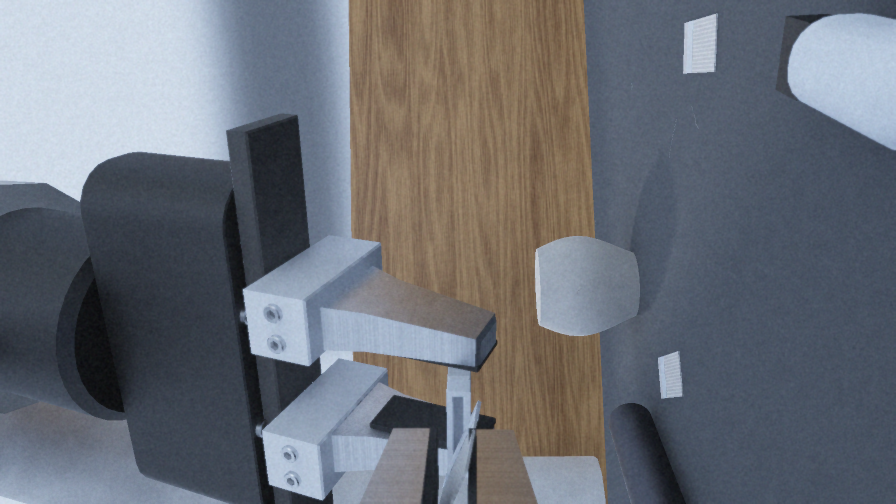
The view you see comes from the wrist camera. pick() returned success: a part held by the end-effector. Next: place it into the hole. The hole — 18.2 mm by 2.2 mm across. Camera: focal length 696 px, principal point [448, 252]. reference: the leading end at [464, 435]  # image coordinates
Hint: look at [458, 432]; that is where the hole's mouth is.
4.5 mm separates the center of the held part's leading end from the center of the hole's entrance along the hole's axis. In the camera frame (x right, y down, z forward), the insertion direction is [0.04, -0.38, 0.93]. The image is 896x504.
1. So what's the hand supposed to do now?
Tilt the part's back end 5° right and 14° away from the camera, pivoting on its leading end. Turn it 22° counterclockwise, as seen from its back end. Shift the part 1.3 mm left and 2.7 mm away from the camera. Then slide it straight in.

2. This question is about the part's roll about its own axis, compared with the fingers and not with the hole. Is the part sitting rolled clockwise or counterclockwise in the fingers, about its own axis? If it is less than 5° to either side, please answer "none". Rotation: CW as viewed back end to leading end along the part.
clockwise
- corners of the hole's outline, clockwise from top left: [453, 397], [463, 397], [463, 465], [454, 465]
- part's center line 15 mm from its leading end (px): [457, 465]
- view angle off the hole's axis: 37°
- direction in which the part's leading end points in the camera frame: [0.11, -0.14, 0.98]
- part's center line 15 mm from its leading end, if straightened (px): [463, 482]
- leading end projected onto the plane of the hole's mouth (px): [464, 422]
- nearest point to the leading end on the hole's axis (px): [458, 444]
